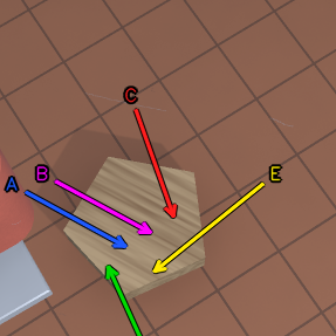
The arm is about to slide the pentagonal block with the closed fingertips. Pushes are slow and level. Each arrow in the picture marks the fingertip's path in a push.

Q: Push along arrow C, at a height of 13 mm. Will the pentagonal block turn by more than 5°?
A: Yes.
